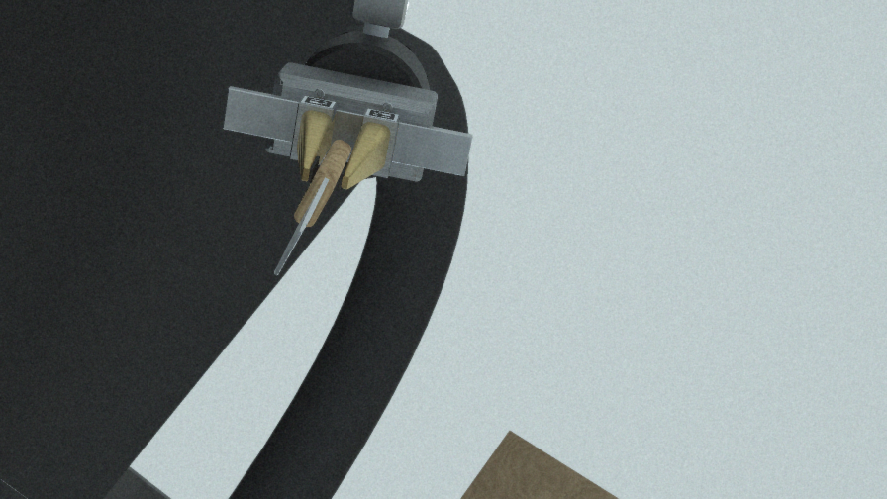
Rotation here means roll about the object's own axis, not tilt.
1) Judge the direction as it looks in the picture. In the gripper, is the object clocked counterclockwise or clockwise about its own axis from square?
Clockwise
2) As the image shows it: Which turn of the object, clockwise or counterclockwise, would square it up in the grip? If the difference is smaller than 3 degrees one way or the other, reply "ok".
Counterclockwise
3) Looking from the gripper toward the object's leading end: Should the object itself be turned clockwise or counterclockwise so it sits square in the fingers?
Clockwise
